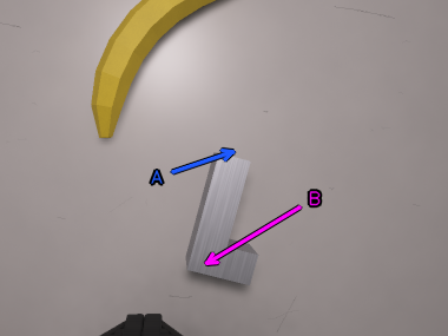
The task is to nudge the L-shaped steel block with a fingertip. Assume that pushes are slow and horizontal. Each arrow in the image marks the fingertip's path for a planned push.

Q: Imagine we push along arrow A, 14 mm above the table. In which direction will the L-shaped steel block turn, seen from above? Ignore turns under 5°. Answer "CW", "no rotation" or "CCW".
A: CW
